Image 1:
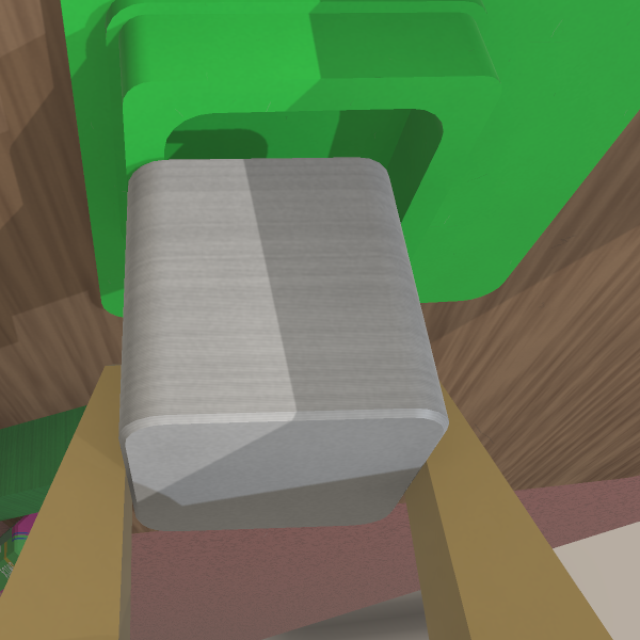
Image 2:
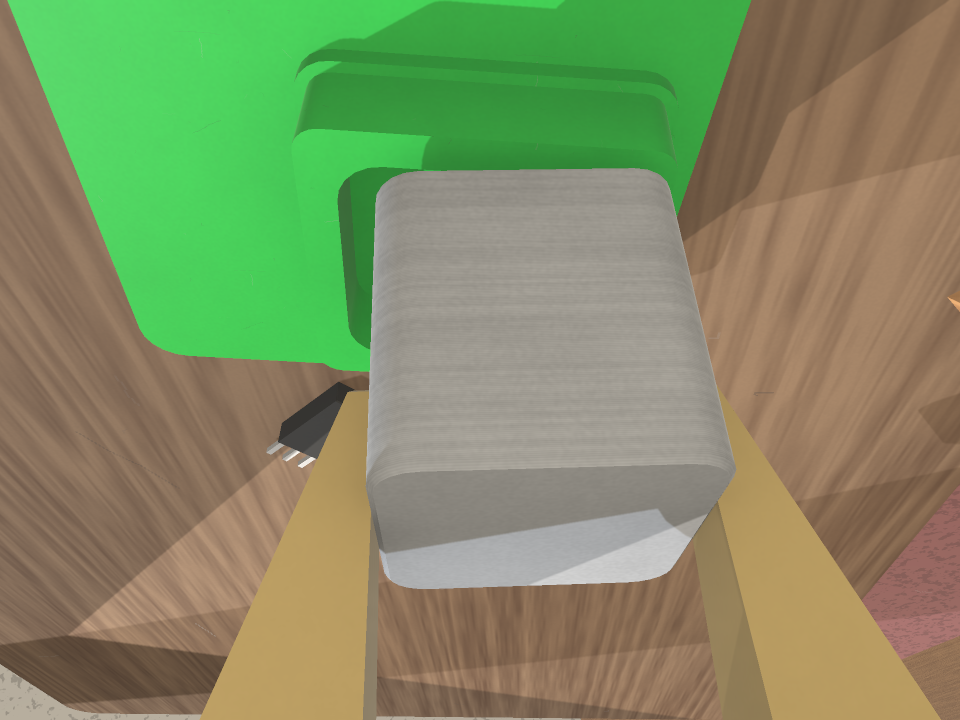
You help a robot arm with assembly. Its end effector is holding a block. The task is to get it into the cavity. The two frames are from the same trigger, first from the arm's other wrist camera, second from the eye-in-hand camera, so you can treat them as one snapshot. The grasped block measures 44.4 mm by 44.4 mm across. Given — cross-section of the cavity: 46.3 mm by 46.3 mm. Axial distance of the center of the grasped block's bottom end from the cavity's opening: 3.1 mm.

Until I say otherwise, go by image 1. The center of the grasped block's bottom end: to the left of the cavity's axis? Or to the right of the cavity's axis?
Left
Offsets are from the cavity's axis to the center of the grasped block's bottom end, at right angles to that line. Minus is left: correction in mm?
8 mm
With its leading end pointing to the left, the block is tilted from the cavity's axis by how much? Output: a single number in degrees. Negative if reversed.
-3
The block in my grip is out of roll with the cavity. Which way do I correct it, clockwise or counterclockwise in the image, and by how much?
Clockwise, by 2°.
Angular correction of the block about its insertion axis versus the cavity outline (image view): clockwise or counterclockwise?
clockwise
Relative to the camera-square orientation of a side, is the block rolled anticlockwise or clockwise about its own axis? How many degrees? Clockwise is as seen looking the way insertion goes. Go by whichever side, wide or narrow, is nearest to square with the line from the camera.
Clockwise, 7°
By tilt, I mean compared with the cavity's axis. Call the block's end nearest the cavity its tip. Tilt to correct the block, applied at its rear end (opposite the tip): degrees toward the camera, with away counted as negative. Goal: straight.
-6°
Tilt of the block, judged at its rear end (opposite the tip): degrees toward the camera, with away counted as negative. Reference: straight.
6°
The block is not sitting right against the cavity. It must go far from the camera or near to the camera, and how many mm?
Near to the camera, by 5 mm.
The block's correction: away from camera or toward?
Toward the camera.
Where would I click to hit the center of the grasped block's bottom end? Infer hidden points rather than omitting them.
(252, 244)
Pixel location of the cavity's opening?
(290, 206)
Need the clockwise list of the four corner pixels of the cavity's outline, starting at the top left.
(164, 114), (457, 107), (378, 270), (163, 280)
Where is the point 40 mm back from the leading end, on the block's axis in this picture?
(270, 437)
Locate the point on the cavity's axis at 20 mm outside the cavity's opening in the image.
(308, 299)
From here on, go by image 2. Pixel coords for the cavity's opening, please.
(475, 277)
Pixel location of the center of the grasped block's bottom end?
(516, 264)
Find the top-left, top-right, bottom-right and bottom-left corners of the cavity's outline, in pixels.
(334, 163), (634, 183), (583, 364), (350, 351)
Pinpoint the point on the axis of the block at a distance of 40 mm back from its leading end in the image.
(536, 484)
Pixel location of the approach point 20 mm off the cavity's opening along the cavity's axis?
(472, 367)
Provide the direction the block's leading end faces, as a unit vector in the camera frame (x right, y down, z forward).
[-0.04, -0.84, 0.55]
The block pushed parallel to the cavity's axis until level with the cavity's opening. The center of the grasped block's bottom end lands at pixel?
(516, 251)
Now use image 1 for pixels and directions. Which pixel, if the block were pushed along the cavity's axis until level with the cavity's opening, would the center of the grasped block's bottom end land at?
(250, 230)
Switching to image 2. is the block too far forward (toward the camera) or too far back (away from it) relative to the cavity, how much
too far forward, 7 mm
